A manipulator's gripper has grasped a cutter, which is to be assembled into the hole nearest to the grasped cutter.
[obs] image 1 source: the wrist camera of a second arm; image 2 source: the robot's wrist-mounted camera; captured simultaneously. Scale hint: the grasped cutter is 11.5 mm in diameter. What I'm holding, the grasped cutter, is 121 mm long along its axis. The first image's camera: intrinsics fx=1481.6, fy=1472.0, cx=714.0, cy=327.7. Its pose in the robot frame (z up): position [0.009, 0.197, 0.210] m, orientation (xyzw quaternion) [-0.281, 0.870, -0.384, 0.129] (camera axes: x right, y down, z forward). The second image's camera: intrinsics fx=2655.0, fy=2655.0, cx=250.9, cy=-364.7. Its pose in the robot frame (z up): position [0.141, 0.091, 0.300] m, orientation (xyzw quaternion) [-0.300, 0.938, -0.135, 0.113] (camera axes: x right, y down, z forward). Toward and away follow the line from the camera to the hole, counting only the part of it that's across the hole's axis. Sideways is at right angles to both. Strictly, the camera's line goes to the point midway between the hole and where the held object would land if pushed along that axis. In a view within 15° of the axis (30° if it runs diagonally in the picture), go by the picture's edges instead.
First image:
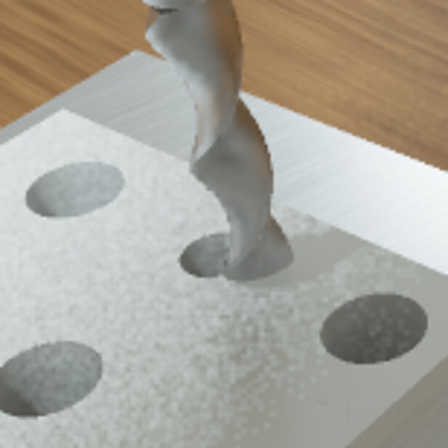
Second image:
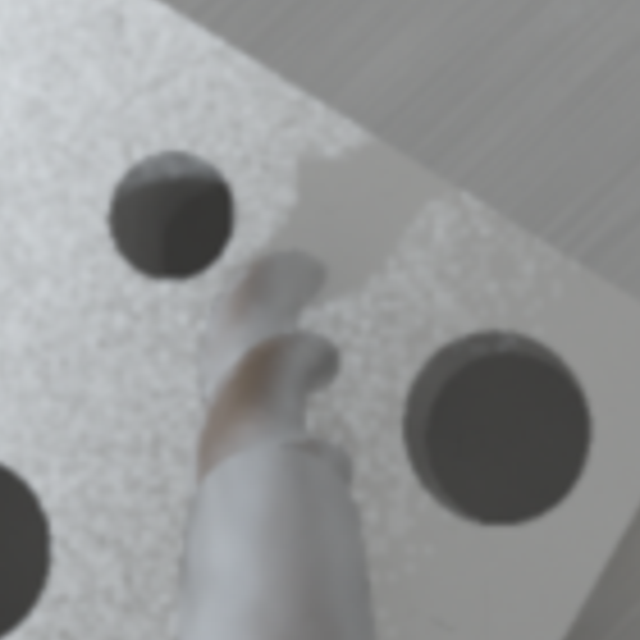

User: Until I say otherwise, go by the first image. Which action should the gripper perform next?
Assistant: Tilt the cutter's back end 19.3 degrees farther from the camera, pivoting on its leading end. Shift the cutter 5.9 mm left and 10.4 mm farther from the camera. Then guide it straight in.
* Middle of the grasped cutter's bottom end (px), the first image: [258, 265]
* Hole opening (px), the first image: [216, 254]
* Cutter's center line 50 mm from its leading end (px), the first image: [202, 65]
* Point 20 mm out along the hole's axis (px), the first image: [186, 157]
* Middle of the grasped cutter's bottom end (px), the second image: [268, 293]
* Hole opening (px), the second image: [171, 215]
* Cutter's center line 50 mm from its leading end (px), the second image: [271, 456]
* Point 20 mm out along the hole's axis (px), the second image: [134, 188]
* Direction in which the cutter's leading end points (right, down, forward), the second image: [0.00, 0.02, 1.00]
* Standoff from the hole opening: 3.7 mm
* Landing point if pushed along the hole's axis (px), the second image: [273, 297]
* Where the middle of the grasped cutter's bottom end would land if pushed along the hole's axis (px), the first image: [263, 282]
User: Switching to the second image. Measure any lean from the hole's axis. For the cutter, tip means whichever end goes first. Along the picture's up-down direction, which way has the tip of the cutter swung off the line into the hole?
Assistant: Upward
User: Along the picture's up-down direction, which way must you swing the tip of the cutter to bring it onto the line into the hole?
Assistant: Downward
